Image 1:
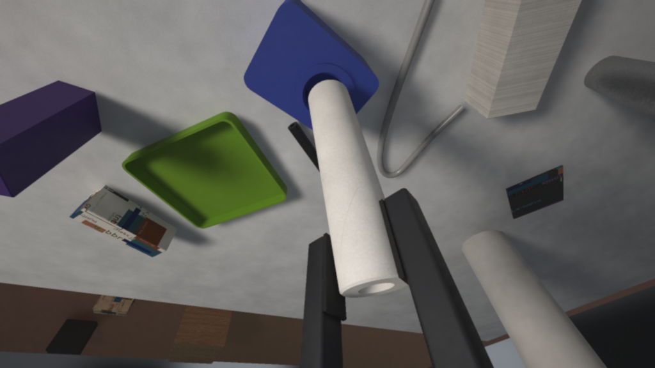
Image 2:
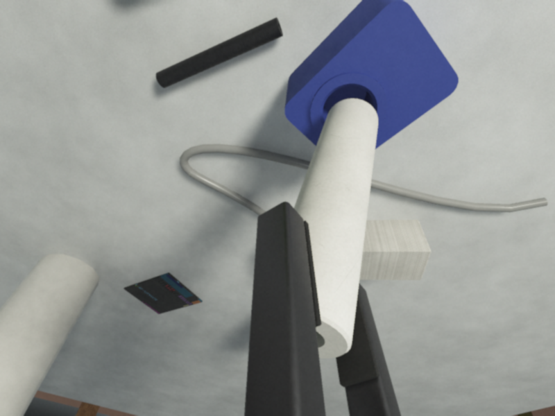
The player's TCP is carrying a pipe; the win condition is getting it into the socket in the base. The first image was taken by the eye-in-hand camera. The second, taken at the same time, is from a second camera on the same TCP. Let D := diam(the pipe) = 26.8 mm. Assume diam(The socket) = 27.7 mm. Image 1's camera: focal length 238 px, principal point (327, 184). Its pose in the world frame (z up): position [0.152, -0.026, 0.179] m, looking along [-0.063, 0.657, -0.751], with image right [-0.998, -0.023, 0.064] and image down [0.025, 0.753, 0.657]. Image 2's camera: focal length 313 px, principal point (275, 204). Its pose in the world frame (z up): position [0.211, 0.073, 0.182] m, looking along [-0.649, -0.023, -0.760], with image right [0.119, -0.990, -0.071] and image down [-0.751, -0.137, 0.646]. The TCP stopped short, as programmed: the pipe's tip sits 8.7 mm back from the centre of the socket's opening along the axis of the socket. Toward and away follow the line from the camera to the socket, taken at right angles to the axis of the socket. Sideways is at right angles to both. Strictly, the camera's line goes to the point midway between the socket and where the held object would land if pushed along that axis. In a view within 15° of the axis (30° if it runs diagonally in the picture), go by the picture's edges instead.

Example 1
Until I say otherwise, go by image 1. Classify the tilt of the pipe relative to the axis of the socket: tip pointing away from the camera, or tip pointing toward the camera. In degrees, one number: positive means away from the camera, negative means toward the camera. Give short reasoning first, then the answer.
Tip at (328, 99)
50 mm back along its center line: (342, 153)
If it were straight, that would be at (335, 137)
The difference has a component of 18.0 px away from the camera
At about 1.65 px/mm, that's 18.0 / 1.65 = 10.9 mm
Its tail end leans asin(10.9 / 50) = 13° that way, so its tip points toward the camera
=> -13
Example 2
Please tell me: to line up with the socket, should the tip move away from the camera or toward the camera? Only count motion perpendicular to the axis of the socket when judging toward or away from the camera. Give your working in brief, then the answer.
Image 1: tip at (328, 99), socket at (325, 96)
Image 2: tip at (351, 122), socket at (348, 112)
Let g be the gap along the axis, d the offset away from image 1's camera, and s the offset to the right in image 1
s ≈ 2.1 mm
In image 1 it looks 2.1 mm out along the axis: 0.36 g + 0.93 d - 0.02 s = 2.1
In image 2 it looks 5.8 mm out along the axis: 0.42 g - 0.27 d + 0.86 s = 5.8
Solving: g = 8.8 mm, d = -1.1 mm
=> Away
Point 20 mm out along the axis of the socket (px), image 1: (326, 108)
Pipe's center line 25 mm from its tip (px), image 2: (345, 148)
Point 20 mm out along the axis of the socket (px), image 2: (352, 129)
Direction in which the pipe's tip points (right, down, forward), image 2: [0.28, -0.67, 0.69]
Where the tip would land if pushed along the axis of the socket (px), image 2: (349, 115)
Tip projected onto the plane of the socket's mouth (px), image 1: (327, 94)
